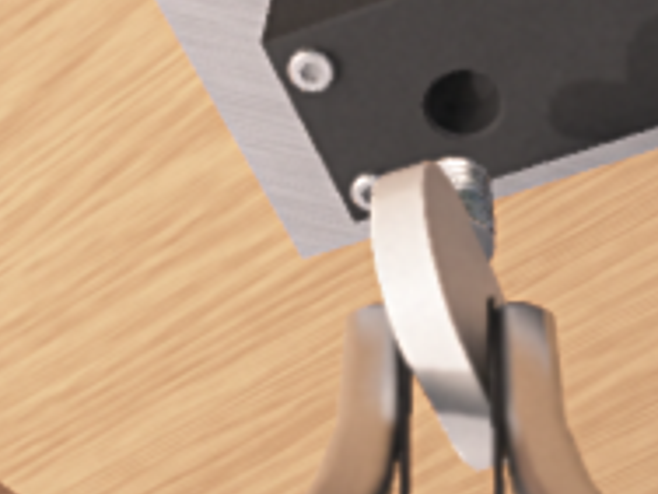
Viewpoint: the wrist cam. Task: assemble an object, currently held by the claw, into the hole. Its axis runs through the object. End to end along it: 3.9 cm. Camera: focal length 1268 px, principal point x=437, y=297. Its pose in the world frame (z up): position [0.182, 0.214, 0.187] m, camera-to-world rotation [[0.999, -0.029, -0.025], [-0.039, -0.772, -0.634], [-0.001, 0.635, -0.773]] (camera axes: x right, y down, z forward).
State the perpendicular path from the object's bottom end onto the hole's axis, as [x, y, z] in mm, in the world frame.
[1.5, -0.6, 0.0]
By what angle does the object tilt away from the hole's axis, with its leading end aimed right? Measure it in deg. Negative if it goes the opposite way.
0
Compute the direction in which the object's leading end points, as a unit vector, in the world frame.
[0.00, 0.04, -1.00]
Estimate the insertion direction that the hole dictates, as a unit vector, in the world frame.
[0.00, 0.00, -1.00]
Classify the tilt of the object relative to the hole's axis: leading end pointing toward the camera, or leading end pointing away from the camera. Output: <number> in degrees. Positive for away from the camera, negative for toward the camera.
-2
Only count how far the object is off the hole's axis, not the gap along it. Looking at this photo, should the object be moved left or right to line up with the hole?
It should be moved right.
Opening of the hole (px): x=464, y=105
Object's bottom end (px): x=454, y=186
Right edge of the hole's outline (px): x=501, y=104
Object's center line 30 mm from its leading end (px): x=458, y=347
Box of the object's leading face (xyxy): [418, 156, 491, 215]
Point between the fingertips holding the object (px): x=450, y=317
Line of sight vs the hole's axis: 31°
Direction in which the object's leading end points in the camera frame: [0.00, -0.67, 0.75]
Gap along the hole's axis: 21.3 mm
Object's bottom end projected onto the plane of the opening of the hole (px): x=453, y=102
